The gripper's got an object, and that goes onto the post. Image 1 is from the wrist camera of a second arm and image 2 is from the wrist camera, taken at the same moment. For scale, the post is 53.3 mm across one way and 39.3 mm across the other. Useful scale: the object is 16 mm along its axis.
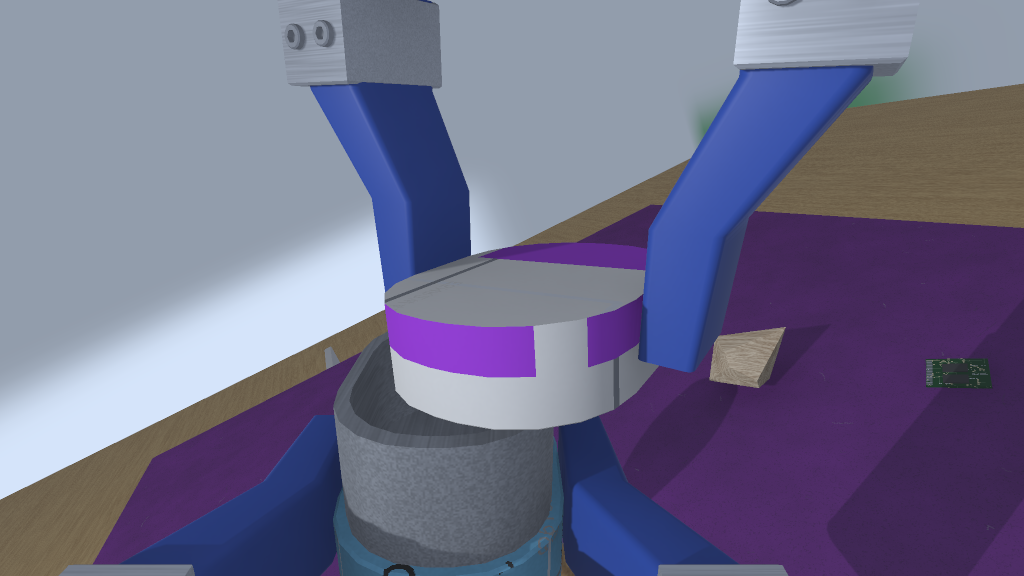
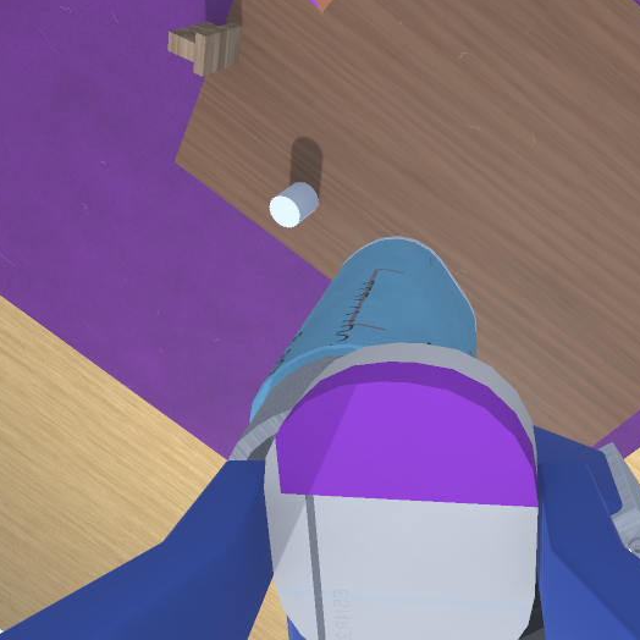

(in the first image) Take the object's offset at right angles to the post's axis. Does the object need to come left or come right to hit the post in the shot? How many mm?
Left, 17.6 mm
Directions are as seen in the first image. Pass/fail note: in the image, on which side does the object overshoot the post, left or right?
Right
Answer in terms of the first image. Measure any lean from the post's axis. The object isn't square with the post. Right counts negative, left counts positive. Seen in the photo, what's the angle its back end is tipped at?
3°
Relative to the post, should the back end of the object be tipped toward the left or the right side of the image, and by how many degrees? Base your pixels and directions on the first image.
Toward the right side, 3 degrees
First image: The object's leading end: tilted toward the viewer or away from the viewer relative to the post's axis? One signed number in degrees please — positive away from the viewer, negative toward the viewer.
-3
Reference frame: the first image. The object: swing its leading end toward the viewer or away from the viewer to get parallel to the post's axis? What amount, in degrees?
3 deg away
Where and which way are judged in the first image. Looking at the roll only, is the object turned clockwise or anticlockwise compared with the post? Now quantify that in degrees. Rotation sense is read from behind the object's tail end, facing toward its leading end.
32 deg clockwise
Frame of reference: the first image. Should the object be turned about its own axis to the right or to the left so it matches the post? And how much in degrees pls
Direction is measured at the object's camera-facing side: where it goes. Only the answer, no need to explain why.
32 deg right
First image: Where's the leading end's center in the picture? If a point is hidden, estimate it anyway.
(540, 352)
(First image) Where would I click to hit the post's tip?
(451, 367)
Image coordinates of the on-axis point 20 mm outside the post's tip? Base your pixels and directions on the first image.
(447, 270)
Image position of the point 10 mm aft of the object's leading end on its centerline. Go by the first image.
(538, 304)
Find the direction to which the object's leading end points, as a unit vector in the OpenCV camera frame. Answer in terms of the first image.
[0.06, 0.96, 0.27]
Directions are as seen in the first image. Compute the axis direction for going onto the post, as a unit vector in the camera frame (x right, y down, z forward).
[0.00, 0.95, 0.31]
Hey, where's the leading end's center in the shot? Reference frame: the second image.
(415, 486)
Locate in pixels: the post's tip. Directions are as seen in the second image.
(346, 521)
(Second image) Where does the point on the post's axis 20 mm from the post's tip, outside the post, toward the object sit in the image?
(325, 596)
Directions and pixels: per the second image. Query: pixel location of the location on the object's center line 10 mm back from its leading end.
(406, 519)
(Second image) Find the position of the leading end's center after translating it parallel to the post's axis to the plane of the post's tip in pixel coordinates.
(416, 477)
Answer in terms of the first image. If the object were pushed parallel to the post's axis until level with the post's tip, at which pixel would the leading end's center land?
(540, 365)
